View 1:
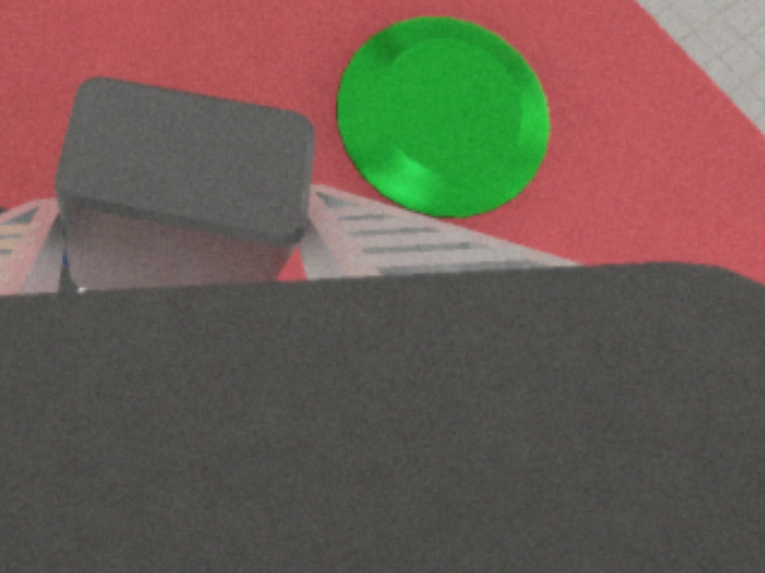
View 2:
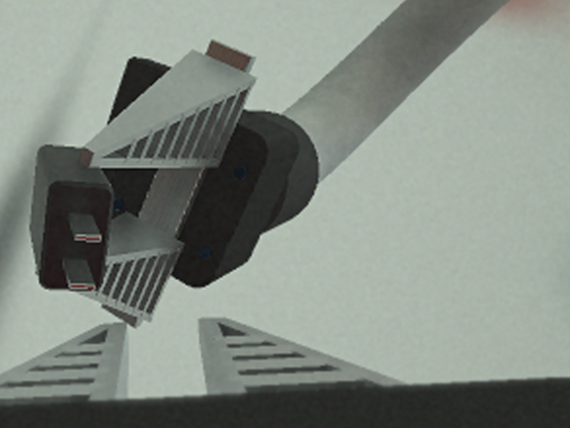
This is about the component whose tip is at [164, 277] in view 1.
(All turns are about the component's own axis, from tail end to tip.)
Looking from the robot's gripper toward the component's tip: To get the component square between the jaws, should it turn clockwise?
No
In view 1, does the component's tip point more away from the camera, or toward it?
Away
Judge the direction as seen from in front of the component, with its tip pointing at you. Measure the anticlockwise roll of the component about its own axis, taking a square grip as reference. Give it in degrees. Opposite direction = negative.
13
